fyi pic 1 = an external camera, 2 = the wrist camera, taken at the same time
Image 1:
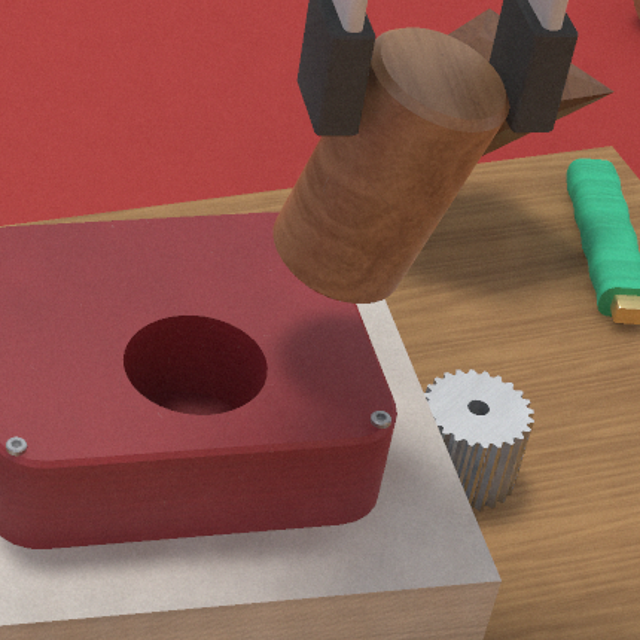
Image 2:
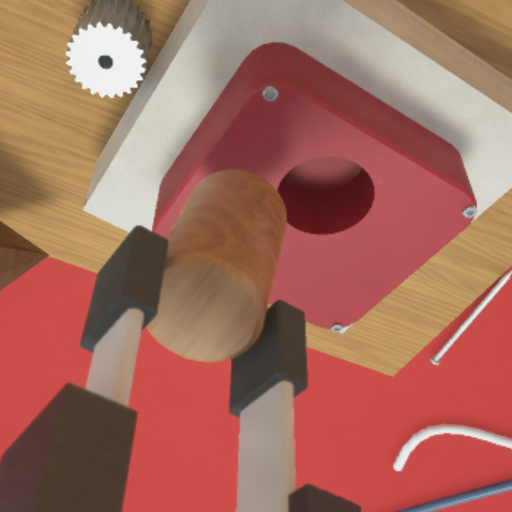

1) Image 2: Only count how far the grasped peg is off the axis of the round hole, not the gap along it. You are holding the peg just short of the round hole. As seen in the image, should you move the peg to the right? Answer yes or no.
Yes
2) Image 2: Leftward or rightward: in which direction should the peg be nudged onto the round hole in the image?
Rightward
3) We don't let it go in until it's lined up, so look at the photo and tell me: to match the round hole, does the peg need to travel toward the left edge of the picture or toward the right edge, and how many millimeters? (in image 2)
Toward the right edge, 28.2 mm
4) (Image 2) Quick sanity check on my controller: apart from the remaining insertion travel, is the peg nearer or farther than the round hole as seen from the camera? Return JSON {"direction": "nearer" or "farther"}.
{"direction": "nearer"}
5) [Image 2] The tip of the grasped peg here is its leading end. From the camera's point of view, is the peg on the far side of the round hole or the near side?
The near side
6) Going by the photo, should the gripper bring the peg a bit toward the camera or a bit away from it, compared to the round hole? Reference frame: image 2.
A bit away from the camera, 13.5 mm.
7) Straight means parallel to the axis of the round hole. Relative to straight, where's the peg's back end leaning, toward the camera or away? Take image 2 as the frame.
It's leaning toward the camera.
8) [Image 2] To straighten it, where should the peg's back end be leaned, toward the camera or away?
It should be leaned away from the camera.
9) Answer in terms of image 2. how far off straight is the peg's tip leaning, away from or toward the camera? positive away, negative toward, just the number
+14°
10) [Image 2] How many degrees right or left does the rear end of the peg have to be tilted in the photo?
7° right.
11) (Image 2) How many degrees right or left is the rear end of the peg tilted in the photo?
7° left.
